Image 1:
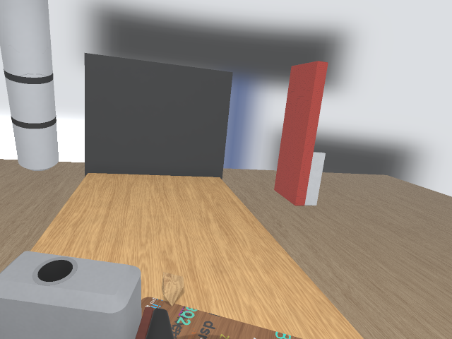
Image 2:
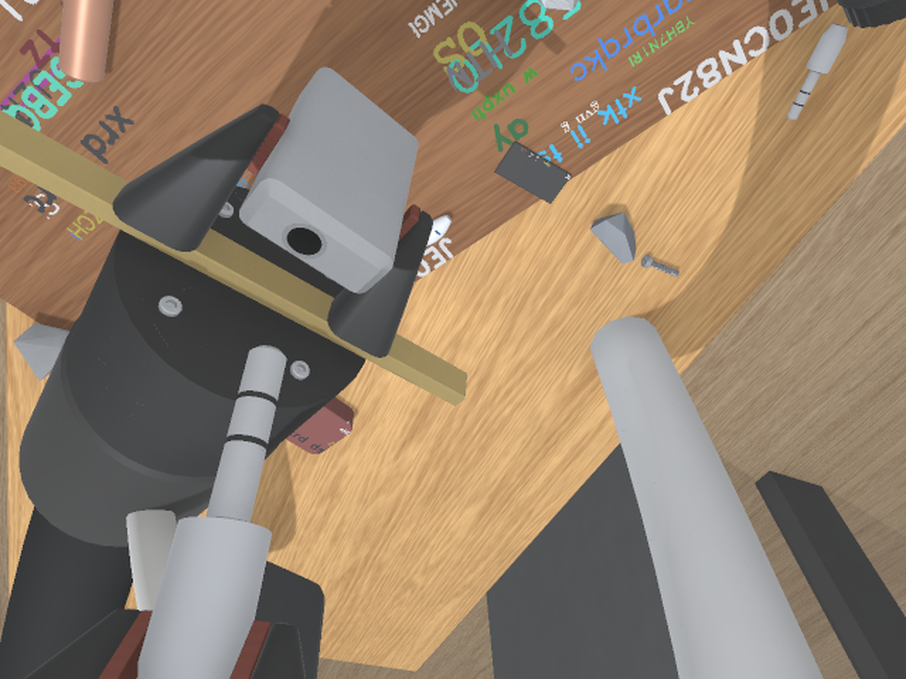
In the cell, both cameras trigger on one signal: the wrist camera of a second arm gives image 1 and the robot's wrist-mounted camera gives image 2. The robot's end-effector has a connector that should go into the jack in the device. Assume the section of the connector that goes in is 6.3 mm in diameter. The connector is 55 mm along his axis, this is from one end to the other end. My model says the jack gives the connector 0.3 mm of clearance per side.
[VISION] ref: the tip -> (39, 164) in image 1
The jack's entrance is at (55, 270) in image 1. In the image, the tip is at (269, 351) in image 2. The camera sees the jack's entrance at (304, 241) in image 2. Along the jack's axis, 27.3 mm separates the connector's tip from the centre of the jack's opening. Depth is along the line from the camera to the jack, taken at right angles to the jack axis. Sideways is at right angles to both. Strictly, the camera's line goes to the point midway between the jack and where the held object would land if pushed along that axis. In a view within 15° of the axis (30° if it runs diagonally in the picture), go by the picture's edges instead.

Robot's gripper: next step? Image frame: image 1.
Tilt the connector's rear end 11° away from the camera, pivoting on its tip. Shift the connector 2 mm away from the camera. Then push it straight in.
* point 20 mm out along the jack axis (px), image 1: (43, 193)
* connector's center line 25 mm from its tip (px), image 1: (23, 17)
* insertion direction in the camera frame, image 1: [-0.11, 0.91, 0.40]
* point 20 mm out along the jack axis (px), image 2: (277, 312)
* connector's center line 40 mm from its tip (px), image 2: (208, 601)
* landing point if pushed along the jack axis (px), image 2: (306, 250)
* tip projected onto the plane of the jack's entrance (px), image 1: (57, 277)
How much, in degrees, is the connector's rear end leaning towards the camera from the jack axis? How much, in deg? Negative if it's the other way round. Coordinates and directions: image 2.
-10
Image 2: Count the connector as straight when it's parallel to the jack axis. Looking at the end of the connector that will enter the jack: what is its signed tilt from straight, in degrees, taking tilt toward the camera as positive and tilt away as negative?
10°
